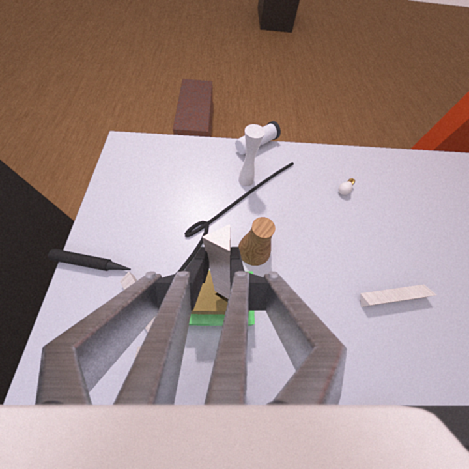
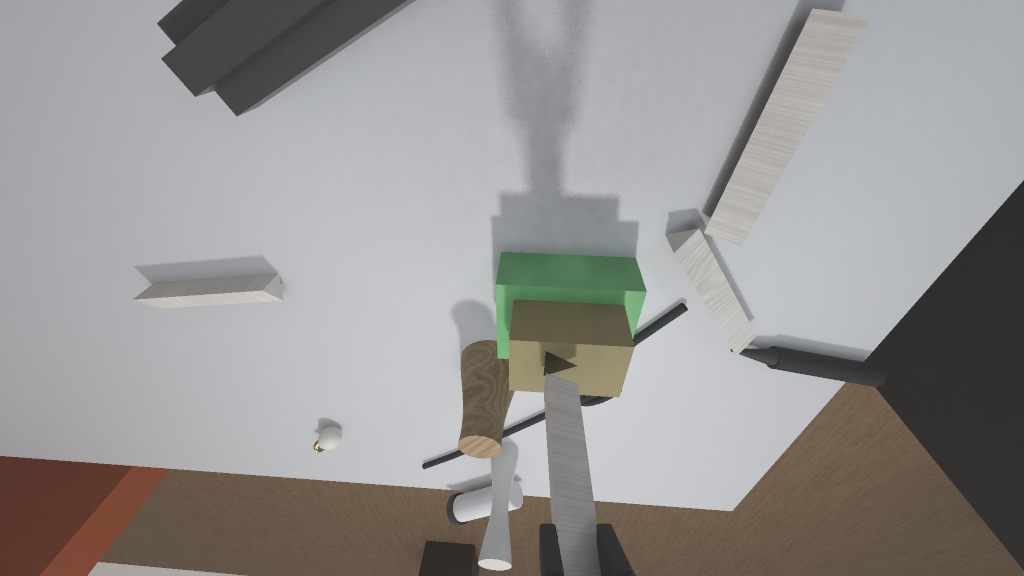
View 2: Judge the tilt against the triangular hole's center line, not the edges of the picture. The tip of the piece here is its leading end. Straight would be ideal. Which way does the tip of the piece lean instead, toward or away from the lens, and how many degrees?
Toward the lens, 7°
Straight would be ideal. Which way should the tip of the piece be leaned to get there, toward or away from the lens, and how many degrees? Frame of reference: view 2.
Away from the lens, 7°
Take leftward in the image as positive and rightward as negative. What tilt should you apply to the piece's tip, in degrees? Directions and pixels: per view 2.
-3°
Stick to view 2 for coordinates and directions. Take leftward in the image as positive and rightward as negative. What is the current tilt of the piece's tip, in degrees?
3°
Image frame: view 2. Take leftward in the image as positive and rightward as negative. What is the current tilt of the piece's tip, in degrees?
3°
